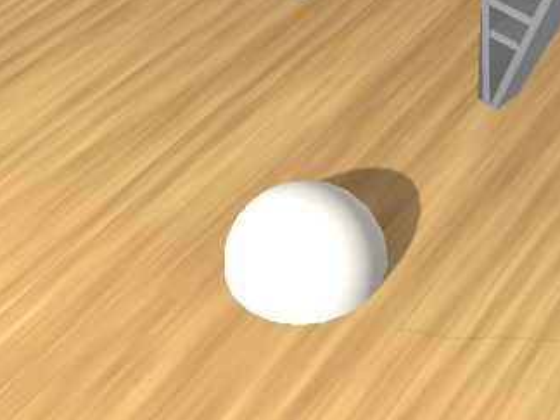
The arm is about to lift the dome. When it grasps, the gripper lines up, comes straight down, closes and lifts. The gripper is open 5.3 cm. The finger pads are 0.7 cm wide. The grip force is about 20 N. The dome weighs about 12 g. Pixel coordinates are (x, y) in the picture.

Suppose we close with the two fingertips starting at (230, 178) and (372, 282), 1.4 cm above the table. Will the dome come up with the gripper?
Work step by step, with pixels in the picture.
Way in: clear.
The fingers overlap it by 0.8 cm from their tips.
They meet a corner or a slope.
That's too steep for friction to hold.
Answer: No.
